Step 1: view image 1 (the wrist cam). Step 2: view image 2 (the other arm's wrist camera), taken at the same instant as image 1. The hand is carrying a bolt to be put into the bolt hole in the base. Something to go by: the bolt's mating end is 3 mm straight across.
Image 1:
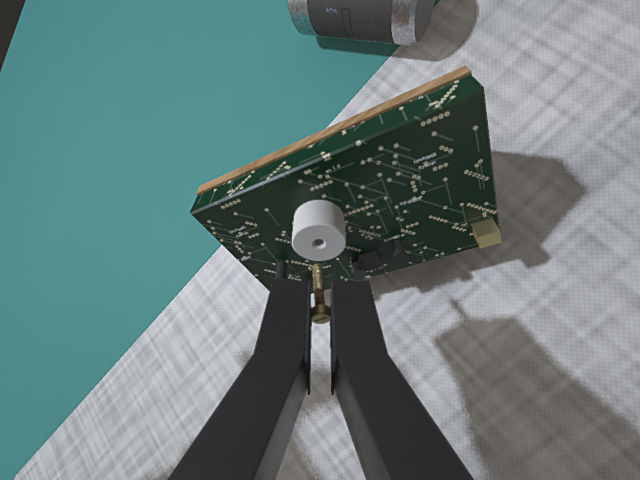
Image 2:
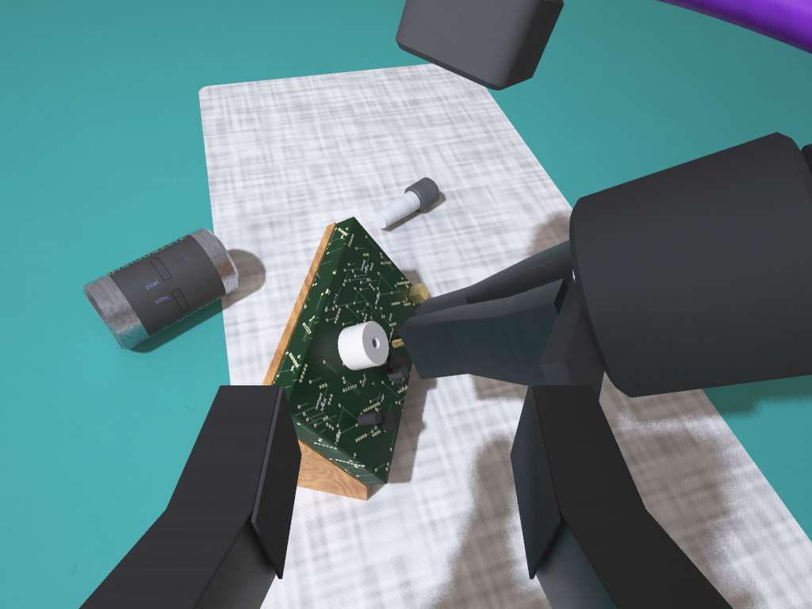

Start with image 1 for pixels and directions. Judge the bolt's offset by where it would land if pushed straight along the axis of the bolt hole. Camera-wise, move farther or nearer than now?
Nearer
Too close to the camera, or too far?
Too far.
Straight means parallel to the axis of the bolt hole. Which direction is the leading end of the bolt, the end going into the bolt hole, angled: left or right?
left
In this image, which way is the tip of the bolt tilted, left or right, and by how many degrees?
Left, 4 degrees
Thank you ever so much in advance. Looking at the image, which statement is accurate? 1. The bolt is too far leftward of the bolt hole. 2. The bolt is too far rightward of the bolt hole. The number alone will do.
1
